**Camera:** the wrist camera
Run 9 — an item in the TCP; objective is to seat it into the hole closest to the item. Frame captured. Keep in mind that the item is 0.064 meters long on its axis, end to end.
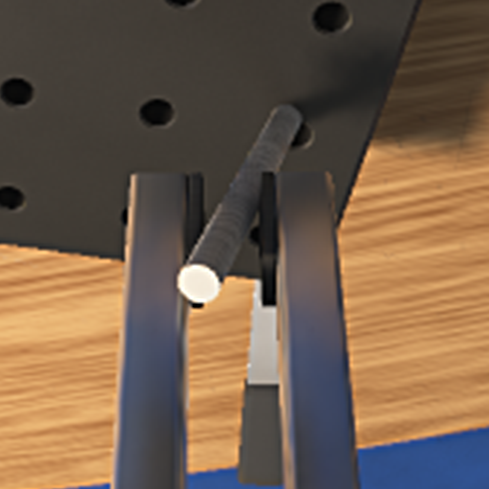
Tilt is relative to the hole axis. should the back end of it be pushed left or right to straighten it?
right

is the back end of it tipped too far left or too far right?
left

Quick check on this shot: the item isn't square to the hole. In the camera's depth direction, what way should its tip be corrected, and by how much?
Toward the camera, 17°

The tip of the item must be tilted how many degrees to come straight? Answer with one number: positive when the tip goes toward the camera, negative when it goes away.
+17°

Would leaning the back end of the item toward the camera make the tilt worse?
Yes

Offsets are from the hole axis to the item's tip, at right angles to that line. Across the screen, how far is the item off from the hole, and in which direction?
1.5 mm to the left

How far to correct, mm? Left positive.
-1.5 mm

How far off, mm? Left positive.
1.5 mm

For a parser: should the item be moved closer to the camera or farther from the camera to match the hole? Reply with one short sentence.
It should be moved farther from the camera.

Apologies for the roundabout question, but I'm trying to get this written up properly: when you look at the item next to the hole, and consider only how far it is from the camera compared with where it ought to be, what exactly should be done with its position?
Move it farther from the camera
